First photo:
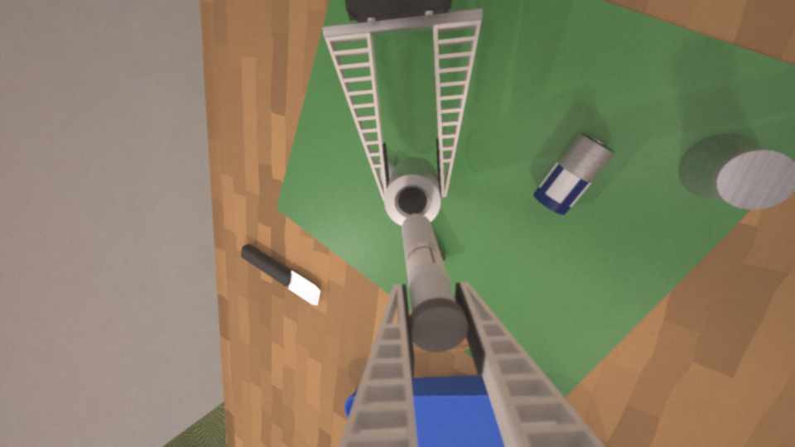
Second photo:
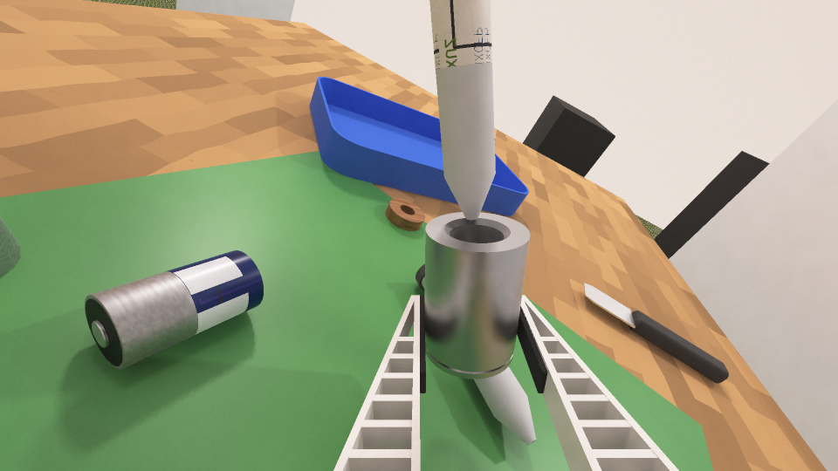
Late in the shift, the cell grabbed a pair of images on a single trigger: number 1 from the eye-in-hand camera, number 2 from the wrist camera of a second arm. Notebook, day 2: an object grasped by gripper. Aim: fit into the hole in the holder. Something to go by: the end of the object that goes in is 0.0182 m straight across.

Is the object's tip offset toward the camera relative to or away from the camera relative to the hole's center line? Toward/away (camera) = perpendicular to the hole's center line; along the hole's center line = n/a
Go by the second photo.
Away

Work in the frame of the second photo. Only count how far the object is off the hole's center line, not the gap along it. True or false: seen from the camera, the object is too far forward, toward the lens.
False

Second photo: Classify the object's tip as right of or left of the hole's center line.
Left

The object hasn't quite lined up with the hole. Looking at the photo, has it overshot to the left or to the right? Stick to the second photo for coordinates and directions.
It has overshot to the left.

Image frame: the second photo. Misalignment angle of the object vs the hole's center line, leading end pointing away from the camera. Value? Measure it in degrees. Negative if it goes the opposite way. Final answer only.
-1

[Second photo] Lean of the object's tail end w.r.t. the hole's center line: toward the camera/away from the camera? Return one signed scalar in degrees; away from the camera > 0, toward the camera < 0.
+1

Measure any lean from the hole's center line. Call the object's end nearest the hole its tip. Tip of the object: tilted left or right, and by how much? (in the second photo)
Right by 7°

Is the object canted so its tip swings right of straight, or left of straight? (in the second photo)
Right

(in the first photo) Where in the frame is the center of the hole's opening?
(412, 202)

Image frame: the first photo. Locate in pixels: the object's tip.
(414, 216)

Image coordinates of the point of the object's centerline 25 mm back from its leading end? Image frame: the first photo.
(417, 234)

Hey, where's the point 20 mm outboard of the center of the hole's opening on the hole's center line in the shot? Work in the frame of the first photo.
(411, 213)

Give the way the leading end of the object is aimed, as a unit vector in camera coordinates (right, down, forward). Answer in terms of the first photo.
[-0.05, -0.42, 0.90]

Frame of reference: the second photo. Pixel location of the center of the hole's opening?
(476, 229)

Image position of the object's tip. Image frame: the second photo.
(472, 218)

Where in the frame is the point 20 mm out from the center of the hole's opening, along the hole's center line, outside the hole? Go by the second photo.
(481, 172)

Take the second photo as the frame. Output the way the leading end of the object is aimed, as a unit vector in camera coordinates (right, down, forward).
[0.10, 0.93, 0.36]

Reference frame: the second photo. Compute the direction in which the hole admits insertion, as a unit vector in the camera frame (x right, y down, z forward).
[0.00, 0.92, 0.40]

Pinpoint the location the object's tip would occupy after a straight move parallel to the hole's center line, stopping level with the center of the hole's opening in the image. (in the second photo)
(471, 219)

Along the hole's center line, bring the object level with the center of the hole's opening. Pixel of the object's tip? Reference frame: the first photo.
(414, 216)

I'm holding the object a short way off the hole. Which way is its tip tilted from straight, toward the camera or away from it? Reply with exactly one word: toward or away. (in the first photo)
toward

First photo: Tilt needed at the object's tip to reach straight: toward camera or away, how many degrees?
Away, 2°

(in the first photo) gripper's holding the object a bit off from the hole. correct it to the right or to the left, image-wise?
to the left
